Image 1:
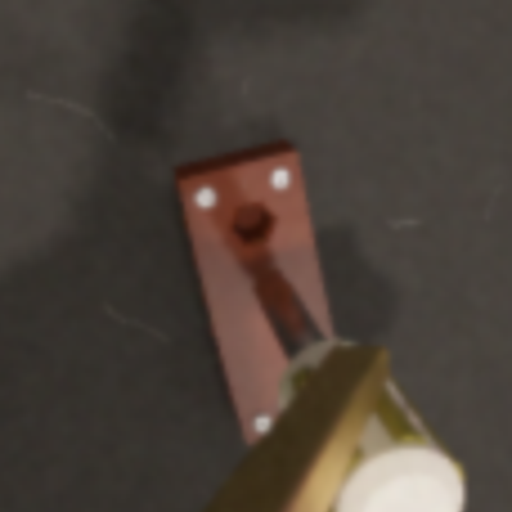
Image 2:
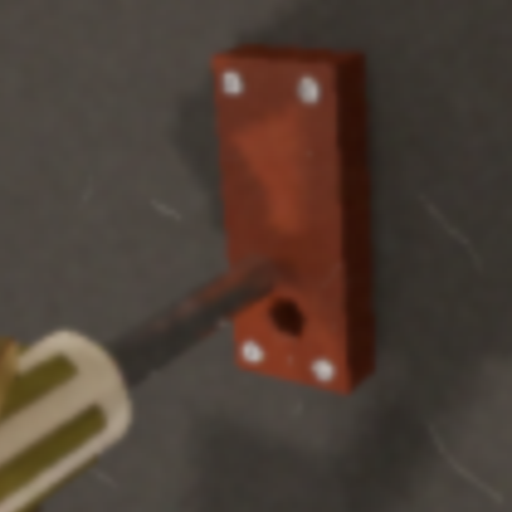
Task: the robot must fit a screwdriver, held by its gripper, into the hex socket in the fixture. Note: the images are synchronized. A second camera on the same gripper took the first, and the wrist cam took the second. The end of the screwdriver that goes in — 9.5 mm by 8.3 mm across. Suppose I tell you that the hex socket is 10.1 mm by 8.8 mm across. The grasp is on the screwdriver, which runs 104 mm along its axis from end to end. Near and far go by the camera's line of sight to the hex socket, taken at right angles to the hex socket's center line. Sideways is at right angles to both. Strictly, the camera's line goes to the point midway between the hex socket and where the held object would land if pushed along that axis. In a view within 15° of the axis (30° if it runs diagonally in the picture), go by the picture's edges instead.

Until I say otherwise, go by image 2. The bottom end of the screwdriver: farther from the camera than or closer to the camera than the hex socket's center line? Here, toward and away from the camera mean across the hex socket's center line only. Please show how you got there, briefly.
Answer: Image 2: tip at (264, 271), hex socket at (284, 319)
Image 1: tip at (270, 284), hex socket at (253, 224)
Let g be the gap along the axis, d the offset away from image 2's camera, and s the offset downward in image 2
s ≈ -11.0 mm
In image 2 it looks -2.4 mm out along the axis: 0.67 g + 0.74 d + 0.02 s = -2.4
In image 1 it looks -3.9 mm across the axis (right is positive): 0.94 d - 0.35 s = -3.9
Solving: g = 5.9 mm, d = -8.2 mm
Final answer: closer

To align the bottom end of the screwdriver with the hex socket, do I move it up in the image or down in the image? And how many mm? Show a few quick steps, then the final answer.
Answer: Tip at (264, 271), hex socket at (284, 319)
Gap along the axis ≈ 6.0 mm
Pushed straight in, it lands at (279, 261)
Its miss has a component of 49.9 px up in the image
Scale that way ≈ 4.54 px/mm
Offset = 49.9 / 4.54 = 11.0 mm
Final answer: down, 11.0 mm
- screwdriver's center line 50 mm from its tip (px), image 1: (320, 373)
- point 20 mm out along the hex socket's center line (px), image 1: (269, 252)
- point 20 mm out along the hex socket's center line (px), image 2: (232, 356)
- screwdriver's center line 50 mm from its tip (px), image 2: (111, 370)
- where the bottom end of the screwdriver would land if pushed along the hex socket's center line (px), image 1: (265, 275)

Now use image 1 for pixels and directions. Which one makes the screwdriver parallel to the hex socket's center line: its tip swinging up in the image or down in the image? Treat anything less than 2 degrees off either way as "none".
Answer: none
